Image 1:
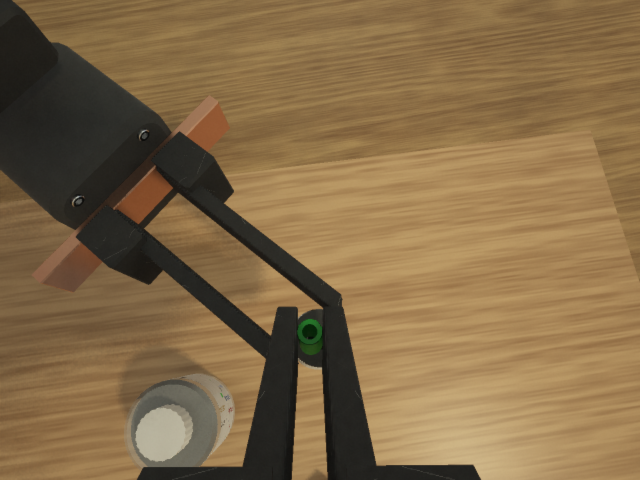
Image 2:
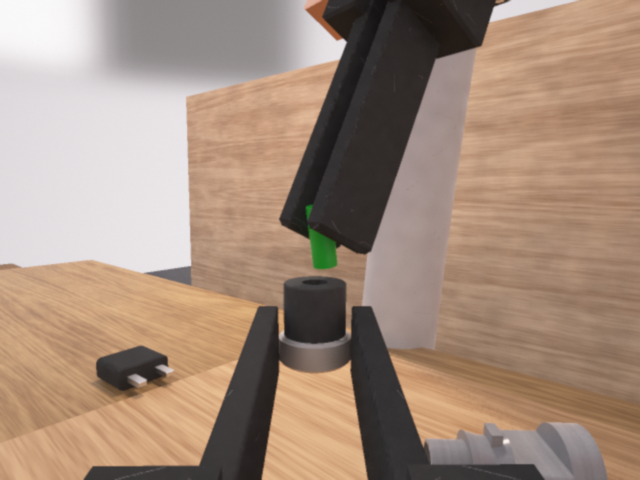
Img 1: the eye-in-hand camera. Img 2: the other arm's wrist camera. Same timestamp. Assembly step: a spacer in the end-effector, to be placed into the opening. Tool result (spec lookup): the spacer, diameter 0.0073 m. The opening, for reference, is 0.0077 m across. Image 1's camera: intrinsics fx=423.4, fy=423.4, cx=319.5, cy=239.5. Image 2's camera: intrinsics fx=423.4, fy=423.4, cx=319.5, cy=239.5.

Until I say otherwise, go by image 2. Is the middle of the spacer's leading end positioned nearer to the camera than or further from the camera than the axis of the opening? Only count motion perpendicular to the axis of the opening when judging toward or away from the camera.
nearer
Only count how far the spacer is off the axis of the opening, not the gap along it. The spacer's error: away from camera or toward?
Toward the camera.
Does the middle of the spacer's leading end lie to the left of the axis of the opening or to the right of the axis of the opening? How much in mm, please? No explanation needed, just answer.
3.1 mm right
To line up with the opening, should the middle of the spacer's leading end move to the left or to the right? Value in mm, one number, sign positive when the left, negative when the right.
3.1
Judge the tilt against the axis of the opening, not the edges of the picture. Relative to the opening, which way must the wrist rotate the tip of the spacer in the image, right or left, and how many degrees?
Left, 6 degrees
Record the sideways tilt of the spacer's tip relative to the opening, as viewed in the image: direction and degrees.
Right, 6°
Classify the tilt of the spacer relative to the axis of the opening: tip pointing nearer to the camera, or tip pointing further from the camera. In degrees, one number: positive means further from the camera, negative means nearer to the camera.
7
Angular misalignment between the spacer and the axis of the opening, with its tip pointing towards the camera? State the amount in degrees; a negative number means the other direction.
-7
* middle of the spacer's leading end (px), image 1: (311, 343)
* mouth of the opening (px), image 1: (319, 337)
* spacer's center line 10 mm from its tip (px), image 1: (310, 337)
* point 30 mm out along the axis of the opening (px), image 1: (321, 335)
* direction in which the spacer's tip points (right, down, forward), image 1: [0.00, 0.40, 0.92]
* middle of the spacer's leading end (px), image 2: (325, 265)
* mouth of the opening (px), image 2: (314, 282)
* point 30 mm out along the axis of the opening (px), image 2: (314, 180)
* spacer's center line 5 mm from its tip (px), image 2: (323, 249)
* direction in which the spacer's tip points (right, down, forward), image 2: [0.11, 0.97, 0.23]
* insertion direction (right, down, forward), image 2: [0.00, 0.99, 0.11]
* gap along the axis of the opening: 5.2 mm
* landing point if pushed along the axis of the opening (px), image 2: (325, 282)
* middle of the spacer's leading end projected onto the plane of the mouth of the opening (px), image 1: (311, 343)
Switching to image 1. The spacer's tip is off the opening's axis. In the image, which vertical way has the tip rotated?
Down
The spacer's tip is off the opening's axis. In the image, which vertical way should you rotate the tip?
Up
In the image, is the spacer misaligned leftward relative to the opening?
Yes
